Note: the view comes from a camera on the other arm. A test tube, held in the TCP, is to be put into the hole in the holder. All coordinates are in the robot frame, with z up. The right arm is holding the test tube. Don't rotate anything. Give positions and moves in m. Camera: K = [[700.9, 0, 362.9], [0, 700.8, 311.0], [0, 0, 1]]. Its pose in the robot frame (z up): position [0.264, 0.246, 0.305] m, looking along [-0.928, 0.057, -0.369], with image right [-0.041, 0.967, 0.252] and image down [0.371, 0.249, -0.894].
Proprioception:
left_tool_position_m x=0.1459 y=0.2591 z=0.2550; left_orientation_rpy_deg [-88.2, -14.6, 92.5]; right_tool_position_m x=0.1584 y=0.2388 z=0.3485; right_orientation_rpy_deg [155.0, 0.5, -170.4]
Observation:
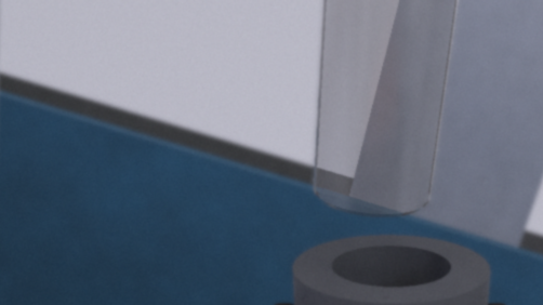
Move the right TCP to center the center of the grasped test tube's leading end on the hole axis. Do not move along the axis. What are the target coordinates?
x=0.1604 y=0.2422 z=0.3493

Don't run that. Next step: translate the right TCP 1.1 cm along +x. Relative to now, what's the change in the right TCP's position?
x=0.0110 y=0.0000 z=0.0000
